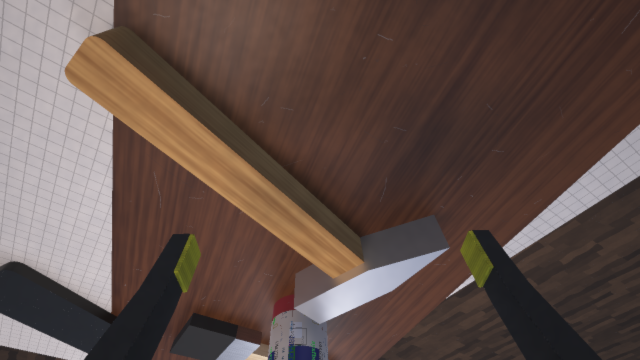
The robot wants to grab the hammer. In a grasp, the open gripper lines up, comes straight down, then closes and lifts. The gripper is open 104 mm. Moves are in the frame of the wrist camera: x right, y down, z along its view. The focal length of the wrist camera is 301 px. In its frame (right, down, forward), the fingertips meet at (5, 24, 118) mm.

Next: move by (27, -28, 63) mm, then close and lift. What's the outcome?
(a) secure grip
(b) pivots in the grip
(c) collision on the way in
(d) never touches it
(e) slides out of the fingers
c

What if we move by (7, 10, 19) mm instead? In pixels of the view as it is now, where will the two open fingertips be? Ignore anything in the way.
(229, 257) and (458, 254)

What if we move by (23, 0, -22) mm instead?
(241, 258) and (565, 254)

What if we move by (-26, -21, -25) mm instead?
(78, 192) and (418, 188)

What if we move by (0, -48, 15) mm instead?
(212, 127) and (447, 126)
